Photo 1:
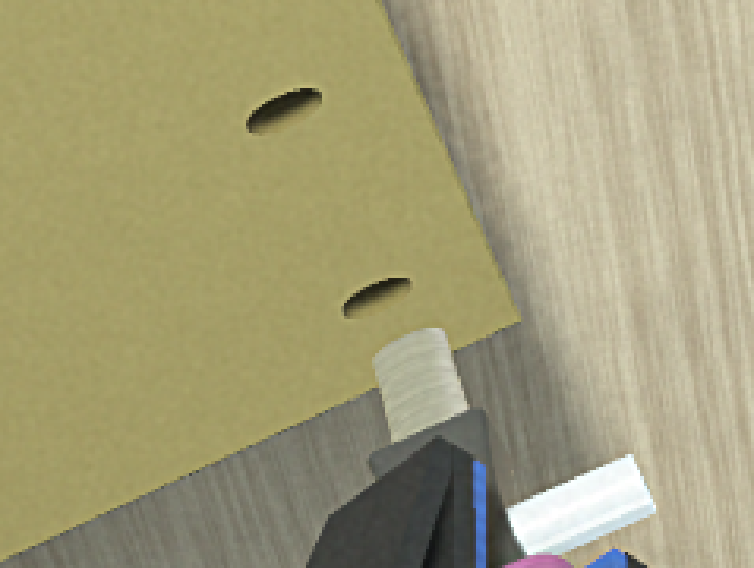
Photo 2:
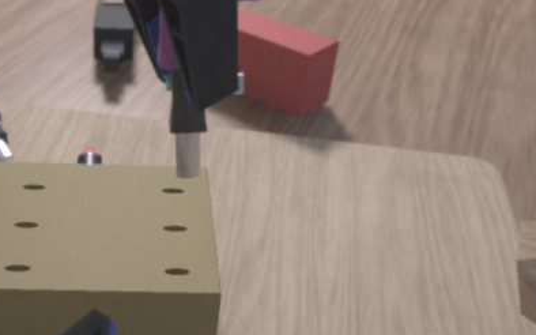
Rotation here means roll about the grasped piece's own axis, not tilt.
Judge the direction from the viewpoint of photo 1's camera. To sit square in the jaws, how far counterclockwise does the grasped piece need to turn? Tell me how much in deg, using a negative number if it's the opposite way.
25.4

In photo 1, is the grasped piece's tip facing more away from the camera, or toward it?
away
